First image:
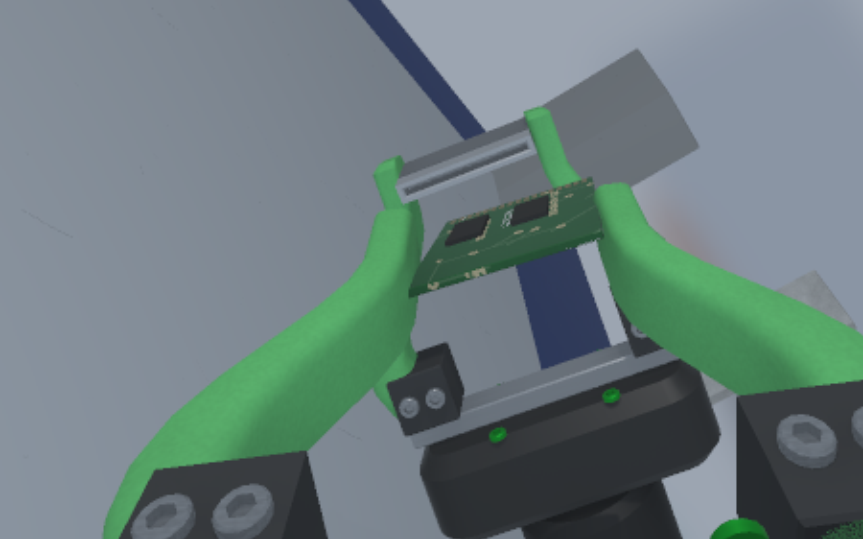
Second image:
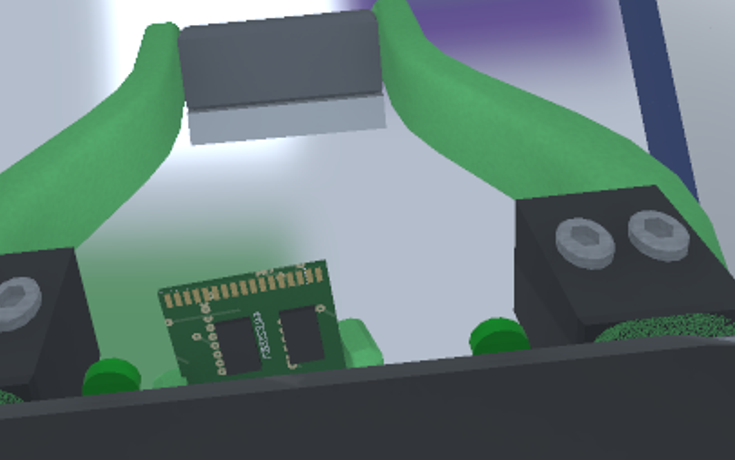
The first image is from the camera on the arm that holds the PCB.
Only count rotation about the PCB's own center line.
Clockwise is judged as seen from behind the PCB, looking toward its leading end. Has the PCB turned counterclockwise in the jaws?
yes

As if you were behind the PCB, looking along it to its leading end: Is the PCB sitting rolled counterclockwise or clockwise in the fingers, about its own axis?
counterclockwise

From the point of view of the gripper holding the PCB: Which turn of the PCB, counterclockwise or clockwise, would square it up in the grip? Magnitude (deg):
clockwise, 12.2°

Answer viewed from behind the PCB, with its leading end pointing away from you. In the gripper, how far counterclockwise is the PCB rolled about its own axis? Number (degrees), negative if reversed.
+12.2
